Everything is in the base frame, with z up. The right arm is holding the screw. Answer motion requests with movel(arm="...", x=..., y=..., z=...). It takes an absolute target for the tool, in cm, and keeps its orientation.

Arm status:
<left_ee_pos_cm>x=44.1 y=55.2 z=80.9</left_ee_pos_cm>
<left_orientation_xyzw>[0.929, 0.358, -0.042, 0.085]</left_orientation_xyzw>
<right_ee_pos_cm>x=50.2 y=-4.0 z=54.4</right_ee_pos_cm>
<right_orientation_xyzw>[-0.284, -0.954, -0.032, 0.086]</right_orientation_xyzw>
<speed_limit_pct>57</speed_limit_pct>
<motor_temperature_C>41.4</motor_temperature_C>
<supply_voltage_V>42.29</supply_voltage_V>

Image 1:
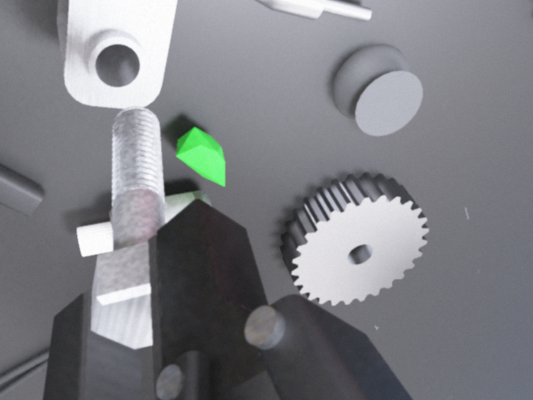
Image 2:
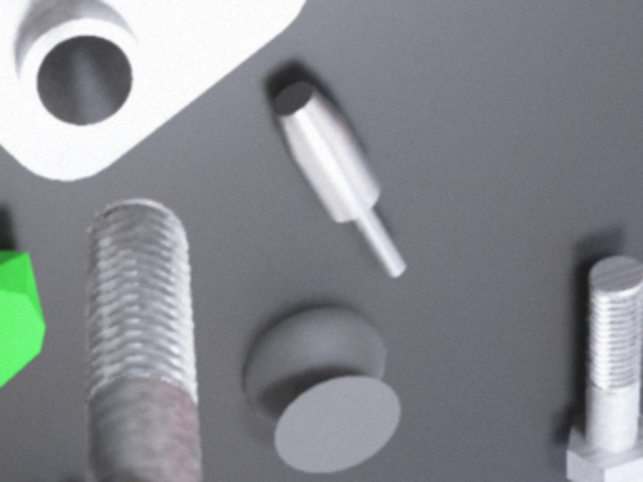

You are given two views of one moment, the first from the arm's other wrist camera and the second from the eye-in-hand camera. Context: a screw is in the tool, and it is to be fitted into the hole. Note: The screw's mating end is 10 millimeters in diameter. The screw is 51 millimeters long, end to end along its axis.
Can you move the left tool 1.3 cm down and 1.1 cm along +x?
movel(arm="left", x=45.2, y=55.2, z=79.6)

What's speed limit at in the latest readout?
57%

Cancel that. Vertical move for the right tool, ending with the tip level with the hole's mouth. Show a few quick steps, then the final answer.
Now at x=50.2 y=-4.0 z=54.4
Move by x=0.0 y=0.0 z=-2.7
x: 50.2 + 0.0 = 50.2
y: -4.0 + 0.0 = -4.0
z: 54.4 - 2.7 = 51.7
Answer: movel(arm="right", x=50.2, y=-4.0, z=51.7)
